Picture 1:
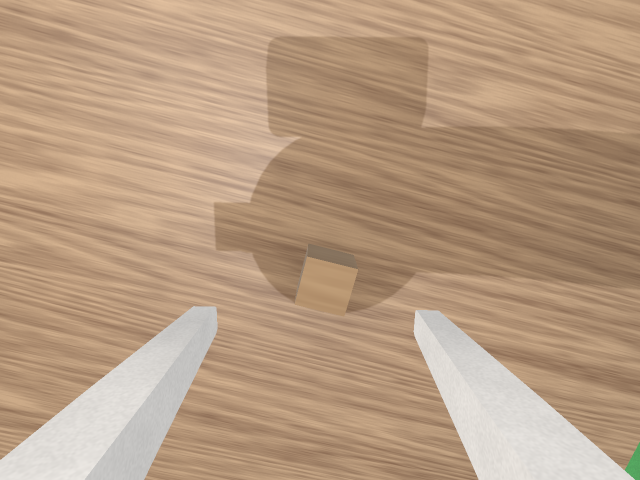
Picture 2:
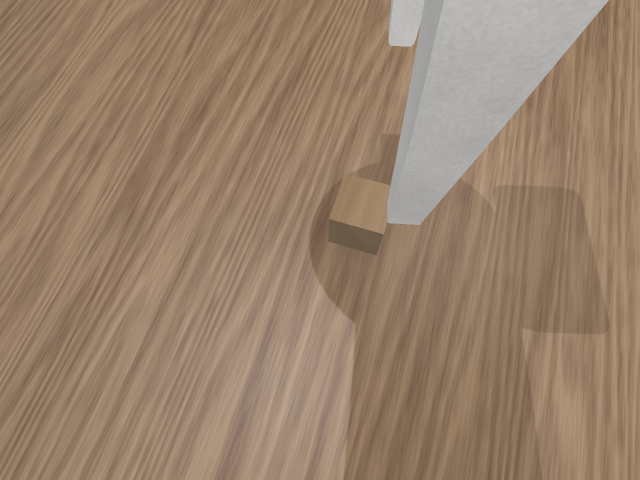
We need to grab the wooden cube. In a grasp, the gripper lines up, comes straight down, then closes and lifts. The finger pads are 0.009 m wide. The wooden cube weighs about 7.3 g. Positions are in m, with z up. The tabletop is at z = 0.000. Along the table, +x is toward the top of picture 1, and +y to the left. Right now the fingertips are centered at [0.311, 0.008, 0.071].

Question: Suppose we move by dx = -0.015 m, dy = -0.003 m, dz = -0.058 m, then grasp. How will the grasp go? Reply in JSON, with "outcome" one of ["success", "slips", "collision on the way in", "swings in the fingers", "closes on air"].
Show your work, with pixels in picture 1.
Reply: Open fingertips: [257, 295] and [389, 297]
Their height above the table: 0.013 m
Way in: clear.
The fingers overlap it by 0.010 m from their tips.
Width at the pads: 0.024 m
Once gripped, the pads press on it about 5° from head-on.
Weight: about 7.3 g
Center of mass: [325, 278], 0.009 m horizontally from the middle of where it's gripped
The pads can hold that.
Answer: {"outcome": "success"}
